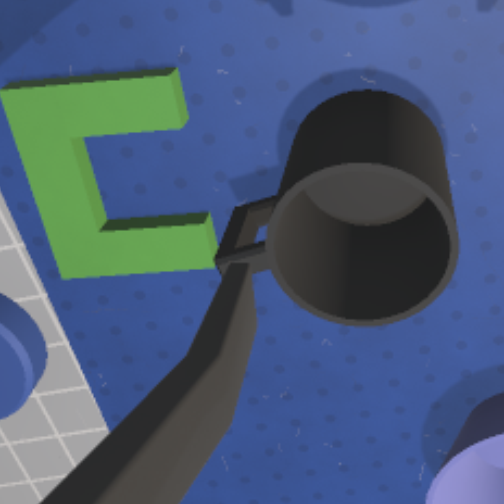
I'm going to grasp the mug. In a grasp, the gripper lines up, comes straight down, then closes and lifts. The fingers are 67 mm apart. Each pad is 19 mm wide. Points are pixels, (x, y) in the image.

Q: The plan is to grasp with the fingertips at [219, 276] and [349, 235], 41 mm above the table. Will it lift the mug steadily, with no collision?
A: Yes.
